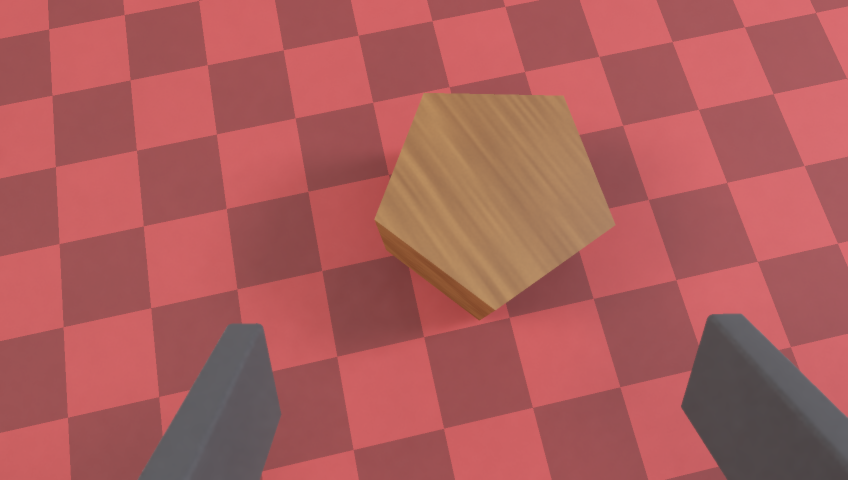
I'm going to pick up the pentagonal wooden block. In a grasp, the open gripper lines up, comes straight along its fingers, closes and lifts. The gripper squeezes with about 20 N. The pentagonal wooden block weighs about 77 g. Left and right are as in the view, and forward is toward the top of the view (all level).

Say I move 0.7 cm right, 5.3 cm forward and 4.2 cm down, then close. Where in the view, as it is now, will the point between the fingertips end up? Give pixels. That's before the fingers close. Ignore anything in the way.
(484, 171)

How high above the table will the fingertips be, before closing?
4.2 cm

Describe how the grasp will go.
It's held firmly, and lifts cleanly.

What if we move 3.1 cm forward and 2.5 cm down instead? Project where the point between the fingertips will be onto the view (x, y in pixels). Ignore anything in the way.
(467, 233)

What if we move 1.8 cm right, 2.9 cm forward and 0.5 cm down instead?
(563, 216)

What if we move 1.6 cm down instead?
(473, 363)

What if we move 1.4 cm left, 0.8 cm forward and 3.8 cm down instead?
(412, 331)

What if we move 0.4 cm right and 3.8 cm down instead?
(481, 361)

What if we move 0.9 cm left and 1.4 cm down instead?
(432, 363)

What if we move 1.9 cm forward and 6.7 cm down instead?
(457, 300)
